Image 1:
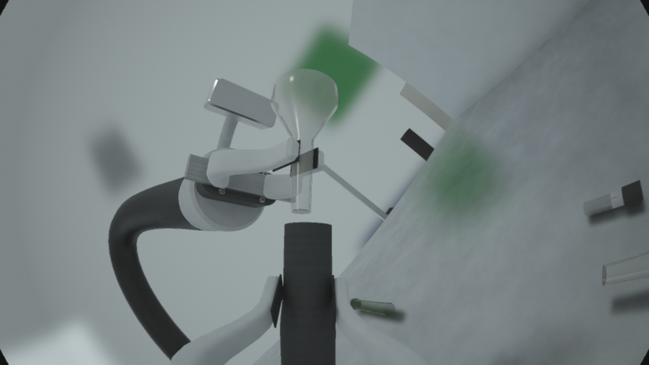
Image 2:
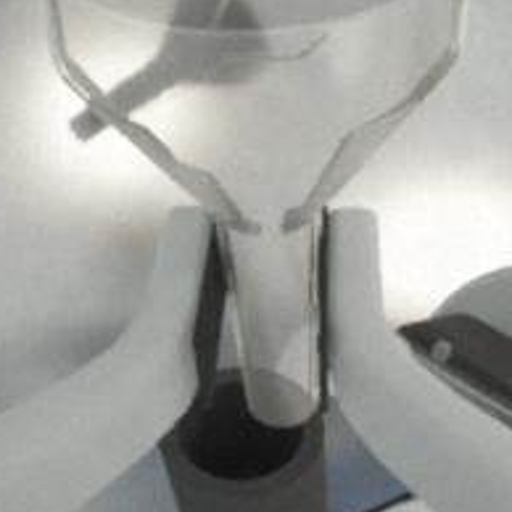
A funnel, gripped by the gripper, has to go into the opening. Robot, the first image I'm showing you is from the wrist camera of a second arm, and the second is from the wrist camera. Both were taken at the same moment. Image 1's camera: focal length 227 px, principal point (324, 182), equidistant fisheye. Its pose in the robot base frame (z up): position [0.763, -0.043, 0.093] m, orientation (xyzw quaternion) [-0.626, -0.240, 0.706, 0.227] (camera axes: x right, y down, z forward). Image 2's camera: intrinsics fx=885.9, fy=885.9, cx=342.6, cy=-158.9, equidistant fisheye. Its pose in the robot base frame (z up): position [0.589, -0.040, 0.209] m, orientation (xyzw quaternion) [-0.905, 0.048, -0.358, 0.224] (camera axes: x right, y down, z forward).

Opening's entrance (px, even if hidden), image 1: (308, 225)
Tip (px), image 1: (301, 212)
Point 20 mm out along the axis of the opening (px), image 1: (308, 187)
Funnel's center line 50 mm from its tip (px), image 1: (303, 122)
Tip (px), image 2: (282, 399)
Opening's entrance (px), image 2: (240, 429)
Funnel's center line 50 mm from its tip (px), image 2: (262, 123)
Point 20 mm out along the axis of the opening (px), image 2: (227, 346)
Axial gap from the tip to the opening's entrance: 5.6 mm
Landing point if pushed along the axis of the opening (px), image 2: (284, 420)
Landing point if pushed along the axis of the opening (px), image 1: (300, 223)
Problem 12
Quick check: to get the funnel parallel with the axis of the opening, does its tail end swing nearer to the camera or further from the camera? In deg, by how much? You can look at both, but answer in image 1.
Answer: 0 degrees
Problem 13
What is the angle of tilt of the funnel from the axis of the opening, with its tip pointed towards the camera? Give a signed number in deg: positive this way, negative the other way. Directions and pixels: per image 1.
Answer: 0
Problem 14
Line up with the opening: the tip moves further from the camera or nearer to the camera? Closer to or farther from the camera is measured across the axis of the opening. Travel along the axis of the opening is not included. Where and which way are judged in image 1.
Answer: Further
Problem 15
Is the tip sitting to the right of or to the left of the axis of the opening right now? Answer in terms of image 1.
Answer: Left
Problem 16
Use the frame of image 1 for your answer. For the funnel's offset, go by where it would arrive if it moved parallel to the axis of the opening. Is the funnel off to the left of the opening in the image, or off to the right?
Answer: It's off to the left.
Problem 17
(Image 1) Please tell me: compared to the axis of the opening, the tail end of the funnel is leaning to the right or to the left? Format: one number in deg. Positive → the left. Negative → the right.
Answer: 1
